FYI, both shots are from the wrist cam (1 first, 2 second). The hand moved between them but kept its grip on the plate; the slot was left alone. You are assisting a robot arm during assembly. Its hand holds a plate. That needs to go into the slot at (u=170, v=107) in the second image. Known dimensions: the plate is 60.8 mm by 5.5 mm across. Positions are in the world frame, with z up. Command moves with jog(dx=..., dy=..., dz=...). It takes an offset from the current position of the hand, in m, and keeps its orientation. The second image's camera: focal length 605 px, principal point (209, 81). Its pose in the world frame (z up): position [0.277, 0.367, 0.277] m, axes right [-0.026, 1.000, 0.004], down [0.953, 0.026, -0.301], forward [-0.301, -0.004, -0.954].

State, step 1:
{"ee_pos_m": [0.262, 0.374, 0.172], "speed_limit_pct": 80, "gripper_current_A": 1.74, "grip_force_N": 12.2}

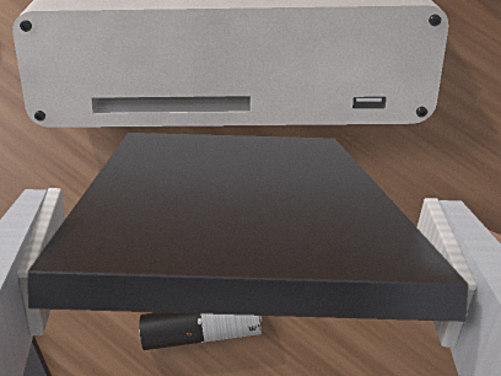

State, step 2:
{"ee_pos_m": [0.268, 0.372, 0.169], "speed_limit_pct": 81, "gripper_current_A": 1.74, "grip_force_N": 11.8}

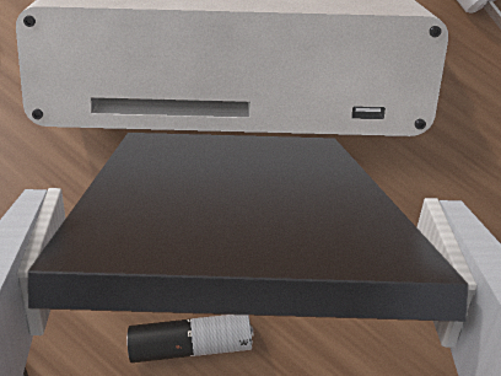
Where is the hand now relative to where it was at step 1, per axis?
[0.006, -0.002, -0.003]
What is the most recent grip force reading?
11.8 N
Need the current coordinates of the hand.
[0.268, 0.372, 0.169]
